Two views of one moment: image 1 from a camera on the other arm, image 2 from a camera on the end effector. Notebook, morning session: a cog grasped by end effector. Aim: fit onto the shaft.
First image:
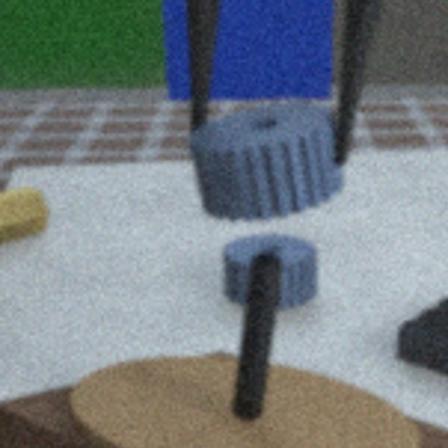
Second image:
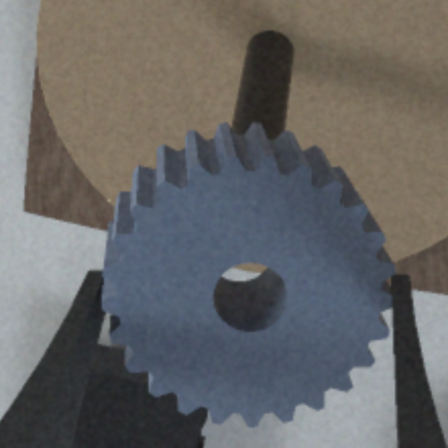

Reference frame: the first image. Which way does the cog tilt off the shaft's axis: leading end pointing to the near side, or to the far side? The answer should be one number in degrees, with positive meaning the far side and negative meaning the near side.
14
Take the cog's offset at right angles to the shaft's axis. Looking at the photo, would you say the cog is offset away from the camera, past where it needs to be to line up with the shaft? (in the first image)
No
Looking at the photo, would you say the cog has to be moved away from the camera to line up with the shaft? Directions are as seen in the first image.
Yes
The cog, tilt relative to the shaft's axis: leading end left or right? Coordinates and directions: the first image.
Right
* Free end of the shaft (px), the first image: (268, 253)
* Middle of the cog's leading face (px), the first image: (273, 193)
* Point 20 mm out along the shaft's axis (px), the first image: (277, 186)
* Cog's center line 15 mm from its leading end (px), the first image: (263, 144)
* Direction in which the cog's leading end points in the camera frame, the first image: [0.18, 0.86, 0.48]
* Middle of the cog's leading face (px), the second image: (239, 250)
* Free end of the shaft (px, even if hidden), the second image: (248, 193)
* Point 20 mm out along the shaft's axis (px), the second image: (238, 266)
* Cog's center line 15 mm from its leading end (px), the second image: (247, 283)
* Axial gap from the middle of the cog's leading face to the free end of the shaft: 18.1 mm
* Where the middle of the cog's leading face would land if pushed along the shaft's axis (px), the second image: (249, 184)
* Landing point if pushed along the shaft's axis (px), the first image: (264, 254)
